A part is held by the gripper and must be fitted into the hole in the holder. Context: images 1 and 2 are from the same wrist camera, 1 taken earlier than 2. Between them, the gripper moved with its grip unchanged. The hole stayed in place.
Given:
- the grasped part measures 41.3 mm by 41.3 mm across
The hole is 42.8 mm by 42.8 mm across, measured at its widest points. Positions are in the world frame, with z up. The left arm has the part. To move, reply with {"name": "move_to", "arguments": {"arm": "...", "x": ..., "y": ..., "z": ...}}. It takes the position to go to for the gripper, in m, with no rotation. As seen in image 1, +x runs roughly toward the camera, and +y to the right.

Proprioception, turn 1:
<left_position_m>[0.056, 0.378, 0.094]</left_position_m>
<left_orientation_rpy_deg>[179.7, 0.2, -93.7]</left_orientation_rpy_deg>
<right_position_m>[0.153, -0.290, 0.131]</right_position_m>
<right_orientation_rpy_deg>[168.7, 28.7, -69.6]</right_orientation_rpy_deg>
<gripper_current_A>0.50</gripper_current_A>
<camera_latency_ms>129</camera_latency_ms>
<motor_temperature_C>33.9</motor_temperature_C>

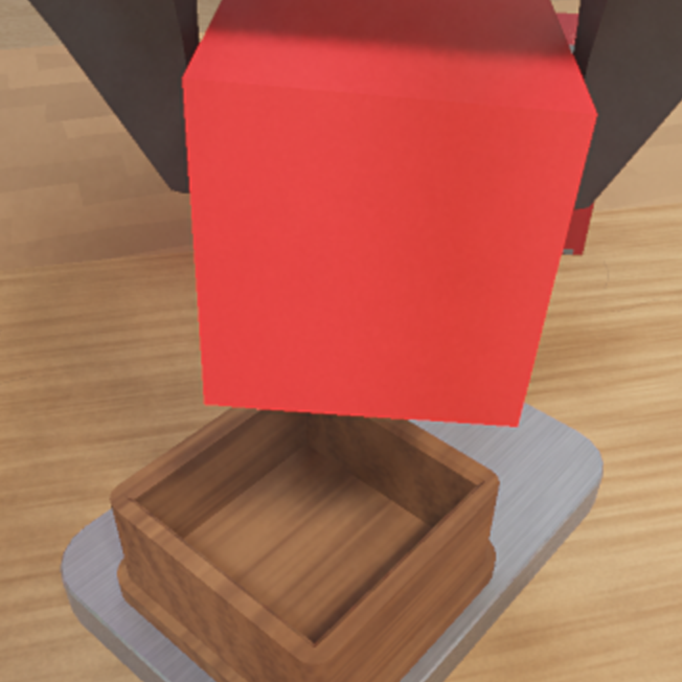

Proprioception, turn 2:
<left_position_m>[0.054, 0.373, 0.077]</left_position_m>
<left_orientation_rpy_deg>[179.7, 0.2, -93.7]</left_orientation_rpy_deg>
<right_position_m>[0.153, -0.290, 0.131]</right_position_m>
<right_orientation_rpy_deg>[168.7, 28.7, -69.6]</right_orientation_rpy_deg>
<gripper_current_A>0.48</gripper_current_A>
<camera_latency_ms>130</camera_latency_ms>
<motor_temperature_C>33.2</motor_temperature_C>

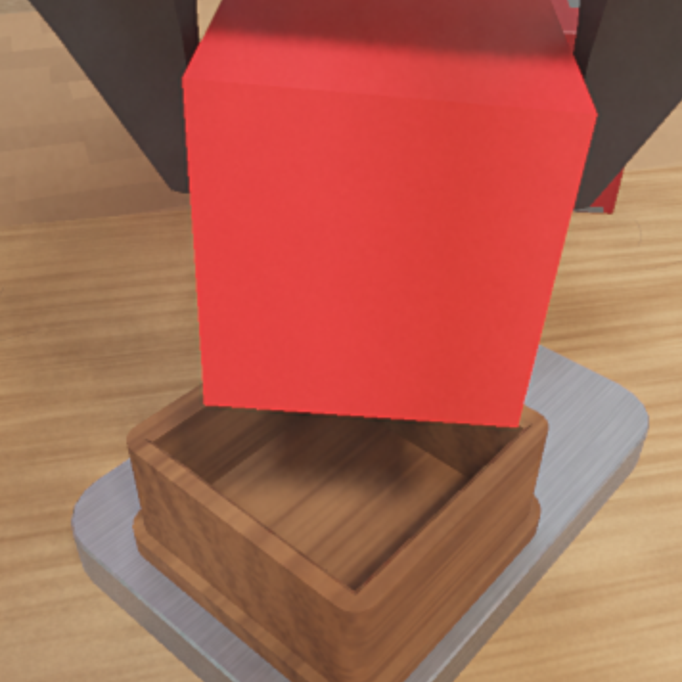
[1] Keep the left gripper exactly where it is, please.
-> {"name": "move_to", "arguments": {"arm": "left", "x": 0.054, "y": 0.373, "z": 0.077}}
